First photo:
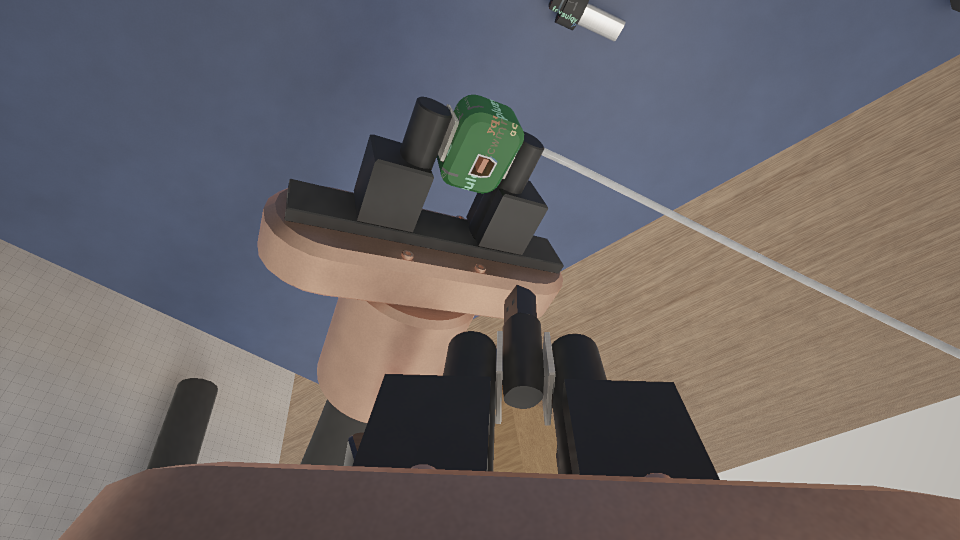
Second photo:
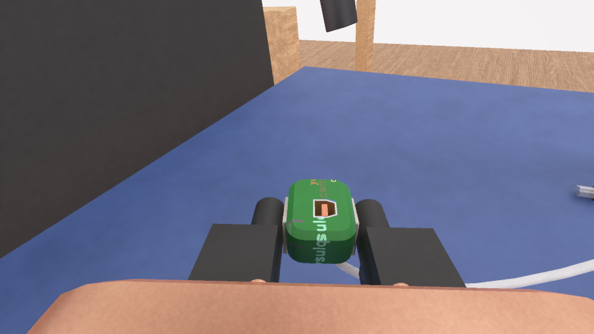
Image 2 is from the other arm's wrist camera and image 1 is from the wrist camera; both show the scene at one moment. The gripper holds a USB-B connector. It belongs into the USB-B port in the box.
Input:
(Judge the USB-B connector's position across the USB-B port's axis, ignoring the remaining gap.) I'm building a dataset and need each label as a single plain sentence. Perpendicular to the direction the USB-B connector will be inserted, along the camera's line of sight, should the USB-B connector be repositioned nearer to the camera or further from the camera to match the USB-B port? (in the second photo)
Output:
It should be repositioned further from the camera.

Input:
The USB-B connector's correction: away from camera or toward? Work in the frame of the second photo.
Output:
Away from the camera.

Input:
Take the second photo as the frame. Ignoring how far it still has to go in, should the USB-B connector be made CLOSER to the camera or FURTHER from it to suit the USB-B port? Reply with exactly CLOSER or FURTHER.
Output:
FURTHER

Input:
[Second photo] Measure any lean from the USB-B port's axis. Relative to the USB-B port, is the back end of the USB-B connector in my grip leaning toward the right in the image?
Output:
No

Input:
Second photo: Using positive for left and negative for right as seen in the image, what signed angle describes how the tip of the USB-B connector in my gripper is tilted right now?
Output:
-15°
